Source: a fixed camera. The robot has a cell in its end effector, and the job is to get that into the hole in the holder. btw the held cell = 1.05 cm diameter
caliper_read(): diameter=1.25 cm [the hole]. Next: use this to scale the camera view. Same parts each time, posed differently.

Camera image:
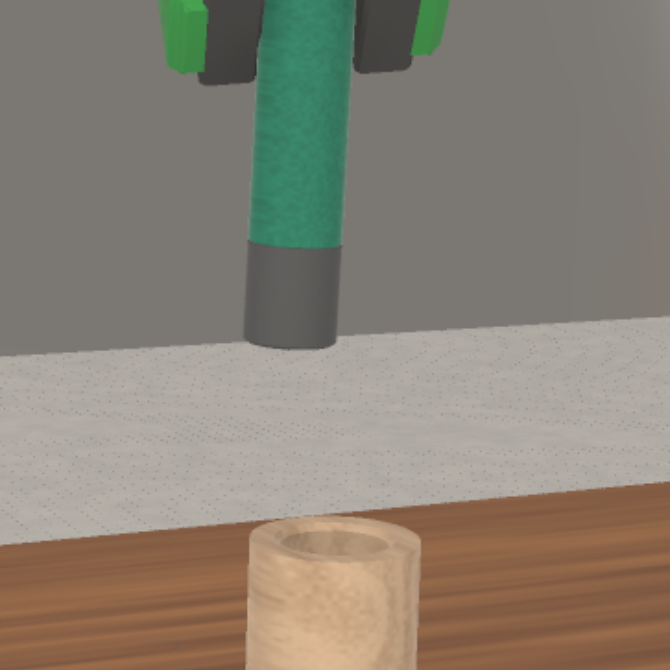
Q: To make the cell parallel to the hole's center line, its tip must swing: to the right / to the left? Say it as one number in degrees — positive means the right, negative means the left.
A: +1.4
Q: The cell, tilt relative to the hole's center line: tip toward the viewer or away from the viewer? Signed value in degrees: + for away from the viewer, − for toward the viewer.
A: -1.1

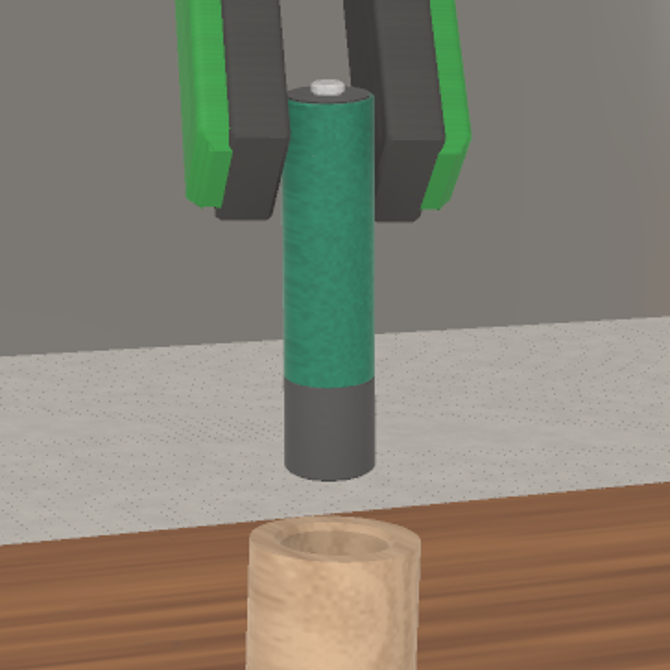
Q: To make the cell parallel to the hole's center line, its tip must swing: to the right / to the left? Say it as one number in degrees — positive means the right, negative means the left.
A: -2.1
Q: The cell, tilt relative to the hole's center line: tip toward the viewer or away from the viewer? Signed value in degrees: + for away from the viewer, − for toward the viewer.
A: +5.9

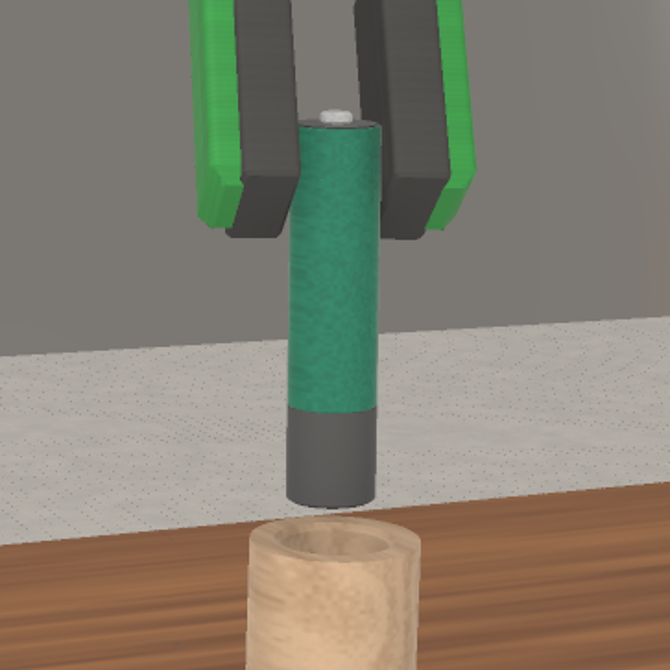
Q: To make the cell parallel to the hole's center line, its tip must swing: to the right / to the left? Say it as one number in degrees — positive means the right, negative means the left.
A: -1.1
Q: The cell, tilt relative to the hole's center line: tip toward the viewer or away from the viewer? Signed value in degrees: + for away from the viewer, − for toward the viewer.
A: -0.2

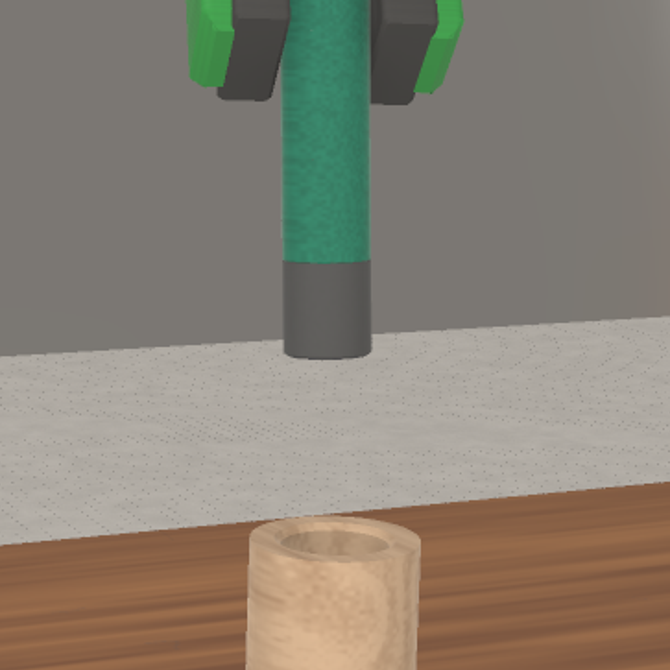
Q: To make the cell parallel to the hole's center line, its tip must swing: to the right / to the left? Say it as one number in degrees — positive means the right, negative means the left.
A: -2.3
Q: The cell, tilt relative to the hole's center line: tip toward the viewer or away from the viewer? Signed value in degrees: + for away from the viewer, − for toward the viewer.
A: -3.8

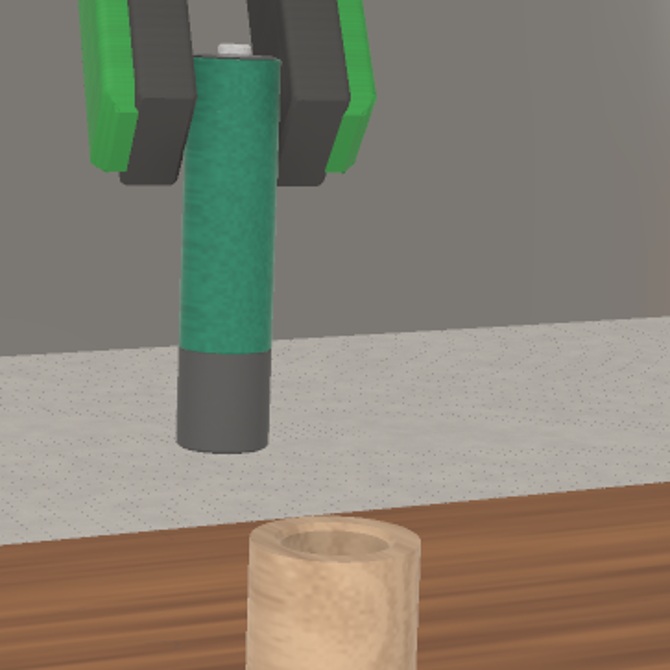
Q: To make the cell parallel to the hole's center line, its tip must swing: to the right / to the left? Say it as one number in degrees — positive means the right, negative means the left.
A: +0.2
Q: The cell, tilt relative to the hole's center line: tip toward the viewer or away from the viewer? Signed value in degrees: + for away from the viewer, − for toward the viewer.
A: -2.7

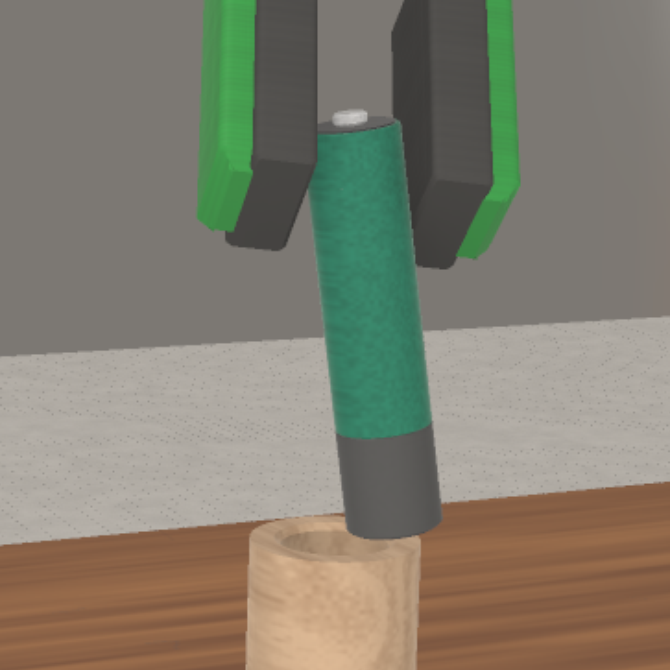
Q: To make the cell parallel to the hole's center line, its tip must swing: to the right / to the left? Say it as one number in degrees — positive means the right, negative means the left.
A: -8.1
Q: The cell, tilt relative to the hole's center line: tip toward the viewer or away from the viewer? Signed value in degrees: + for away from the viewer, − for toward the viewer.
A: +1.9

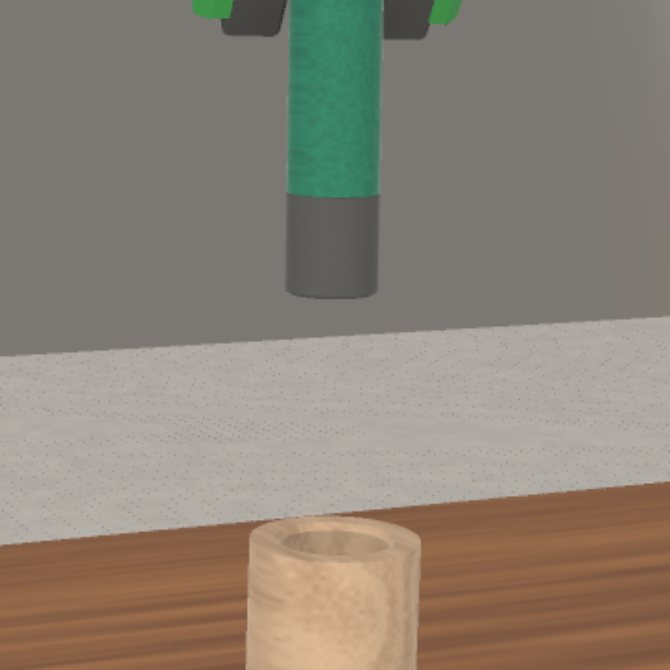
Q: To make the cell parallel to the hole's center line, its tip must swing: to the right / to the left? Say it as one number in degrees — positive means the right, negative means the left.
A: -0.9
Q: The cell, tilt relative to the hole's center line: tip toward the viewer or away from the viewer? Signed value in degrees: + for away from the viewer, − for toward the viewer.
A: -1.8

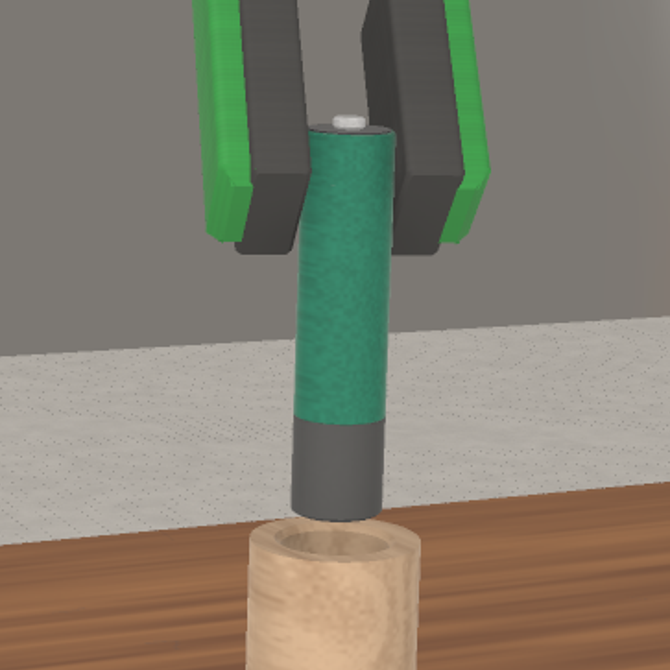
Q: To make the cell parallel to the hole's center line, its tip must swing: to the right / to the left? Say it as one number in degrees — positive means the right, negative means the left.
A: 0.0
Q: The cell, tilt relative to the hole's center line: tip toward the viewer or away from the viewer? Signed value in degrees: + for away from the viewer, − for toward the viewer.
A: 0.0
